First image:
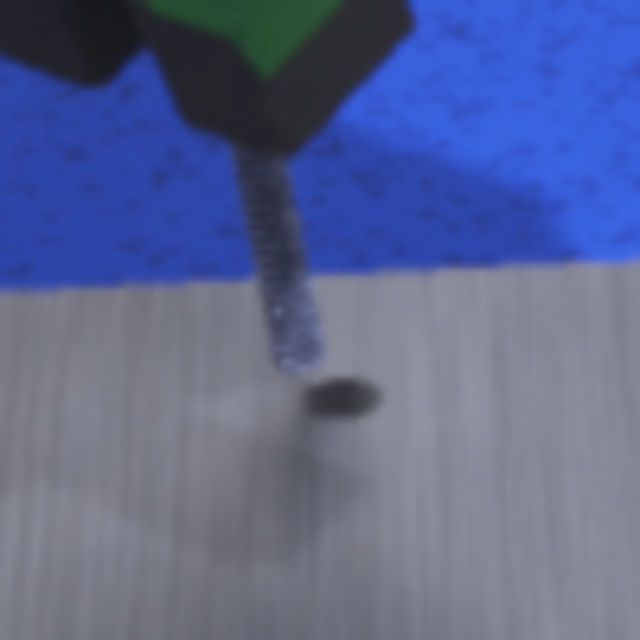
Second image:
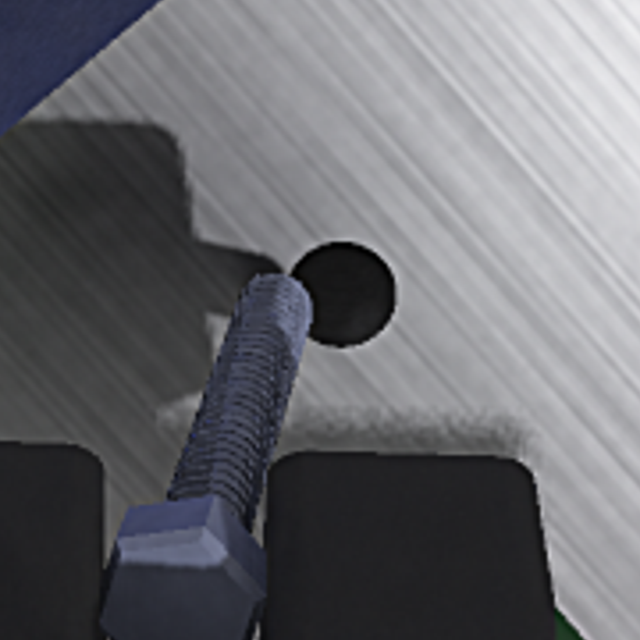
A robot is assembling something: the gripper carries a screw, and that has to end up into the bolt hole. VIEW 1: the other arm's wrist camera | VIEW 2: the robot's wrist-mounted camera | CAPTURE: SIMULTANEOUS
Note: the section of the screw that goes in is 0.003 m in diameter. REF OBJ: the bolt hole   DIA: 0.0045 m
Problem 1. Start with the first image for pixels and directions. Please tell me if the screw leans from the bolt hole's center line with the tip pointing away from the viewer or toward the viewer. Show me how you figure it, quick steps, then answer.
Tip at [300, 362]
10 mm back along its center line: [265, 188]
If it were straight, that would be at [287, 193]
The difference has a component of 9.2 px away from the viewer
At about 8.79 px/mm, that's 9.2 / 8.79 = 1.0 mm
Its back end leans asin(1.0 / 10) = 6° that way, so its tip points toward the viewer
Answer: Toward
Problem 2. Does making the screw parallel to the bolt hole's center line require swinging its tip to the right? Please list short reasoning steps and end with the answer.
Tip at [300, 362]
10 mm back along its center line: [265, 188]
If it were straight, that would be at [287, 193]
The difference has a component of 21.5 px to the left
At about 19.51 px/mm, that's 21.5 / 19.51 = 1.1 mm
Its back end leans asin(1.1 / 10) = 6° that way, so its tip points to the right
Answer: No
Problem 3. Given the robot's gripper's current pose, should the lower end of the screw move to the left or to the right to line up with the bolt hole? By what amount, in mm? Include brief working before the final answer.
Tip at [300, 362], bolt hole at [340, 399]
Gap along the axis ≈ 1.4 mm
Pushed straight in, it lands at [302, 384]
Its miss has a component of 36.6 px to the left
Scale that way ≈ 19.05 px/mm
Offset = 36.6 / 19.05 = 1.9 mm
Answer: 1.9 mm right
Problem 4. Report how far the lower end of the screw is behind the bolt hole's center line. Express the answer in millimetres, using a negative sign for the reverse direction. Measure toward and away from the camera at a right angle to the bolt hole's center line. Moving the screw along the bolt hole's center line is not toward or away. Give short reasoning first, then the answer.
The first image: tip at [300, 362], bolt hole at [340, 399]
The second image: tip at [275, 307], bolt hole at [341, 294]
Let g be the gap along the axis, d the offset away from the first image's camera, and s the offset to the right in the first image
s ≈ -1.9 mm
In the first image it looks 2.1 mm out along the axis: 0.87 g + 0.5 d = 2.1
In the second image it looks 0.1 mm out along the axis: 0.37 g - 0.77 d - 0.52 s = 0.1
Solving: g = 1.4 mm, d = 1.8 mm
Answer: 1.8
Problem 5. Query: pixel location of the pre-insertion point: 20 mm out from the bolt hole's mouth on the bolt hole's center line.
[314, 54]
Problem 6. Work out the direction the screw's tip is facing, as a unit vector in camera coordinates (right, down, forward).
[0.12, 0.89, 0.45]
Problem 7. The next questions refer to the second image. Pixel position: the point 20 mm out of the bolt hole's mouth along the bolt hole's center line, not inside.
[379, 537]
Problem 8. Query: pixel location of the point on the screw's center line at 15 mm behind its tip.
[220, 478]
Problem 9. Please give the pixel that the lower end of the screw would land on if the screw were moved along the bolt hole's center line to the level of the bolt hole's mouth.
[274, 294]
